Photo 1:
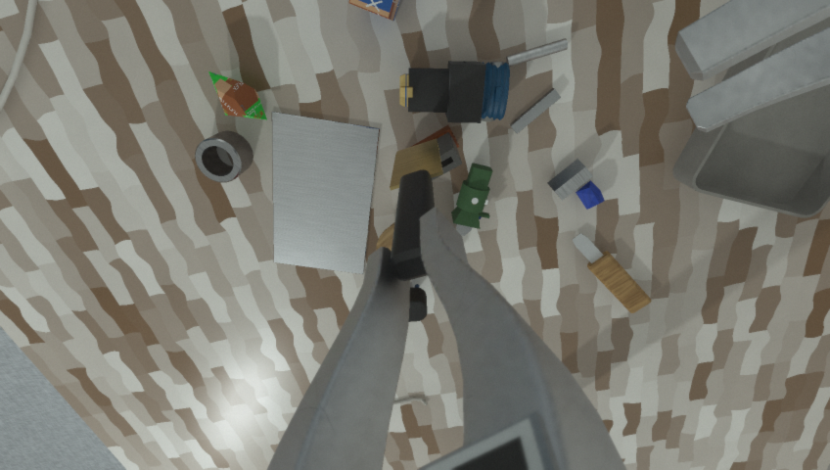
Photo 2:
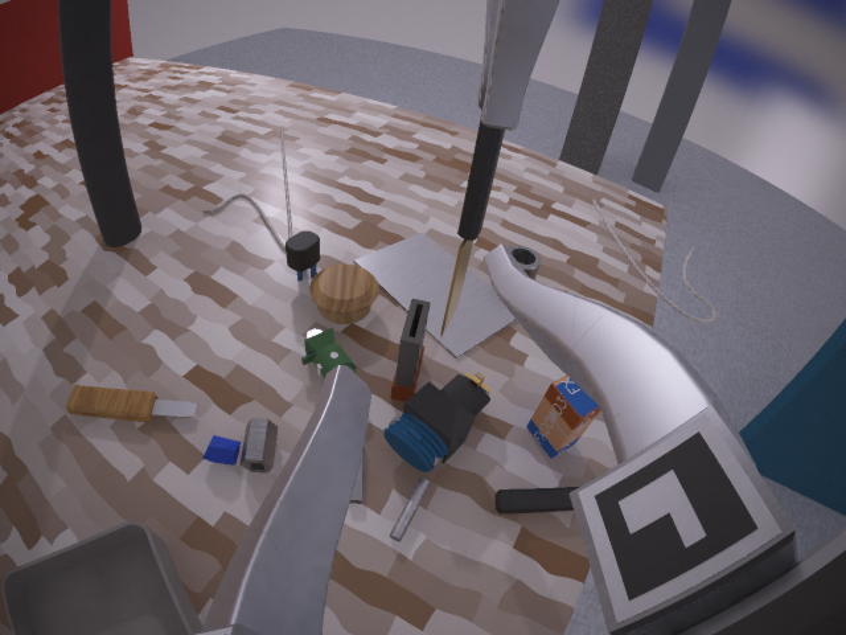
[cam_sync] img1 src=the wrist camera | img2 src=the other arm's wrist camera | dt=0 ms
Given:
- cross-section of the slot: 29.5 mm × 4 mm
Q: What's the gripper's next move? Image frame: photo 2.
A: Roll the grasped scraper 12.5 deg counterclockwise, as seen from its back end. Move the grasped scraper 20.3 mm left. Then guide it straight in.
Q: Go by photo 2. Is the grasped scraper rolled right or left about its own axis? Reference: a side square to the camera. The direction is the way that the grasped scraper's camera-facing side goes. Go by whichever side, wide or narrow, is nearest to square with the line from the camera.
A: Left
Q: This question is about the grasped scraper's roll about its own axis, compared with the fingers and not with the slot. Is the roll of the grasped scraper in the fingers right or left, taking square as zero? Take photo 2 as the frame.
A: Left
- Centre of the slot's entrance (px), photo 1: [433, 169]
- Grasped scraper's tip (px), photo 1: [416, 145]
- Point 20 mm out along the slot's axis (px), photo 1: [434, 179]
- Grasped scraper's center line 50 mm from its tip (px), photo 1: [416, 169]
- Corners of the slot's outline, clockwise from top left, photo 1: [412, 178], [451, 156], [453, 161], [415, 183]
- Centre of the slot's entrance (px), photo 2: [416, 320]
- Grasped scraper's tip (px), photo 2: [448, 323]
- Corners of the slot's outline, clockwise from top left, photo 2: [417, 303], [423, 304], [414, 337], [408, 336]
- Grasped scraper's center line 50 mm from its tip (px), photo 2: [463, 260]
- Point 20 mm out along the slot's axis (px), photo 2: [419, 296]
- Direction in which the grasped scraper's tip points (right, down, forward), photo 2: [-0.12, 0.69, 0.71]
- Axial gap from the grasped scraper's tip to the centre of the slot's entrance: 2.6 mm
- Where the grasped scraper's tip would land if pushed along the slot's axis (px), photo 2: [447, 325]
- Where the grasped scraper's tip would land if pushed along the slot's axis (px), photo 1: [416, 144]
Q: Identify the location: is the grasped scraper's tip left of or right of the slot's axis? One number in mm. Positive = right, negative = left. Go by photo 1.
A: -9.8
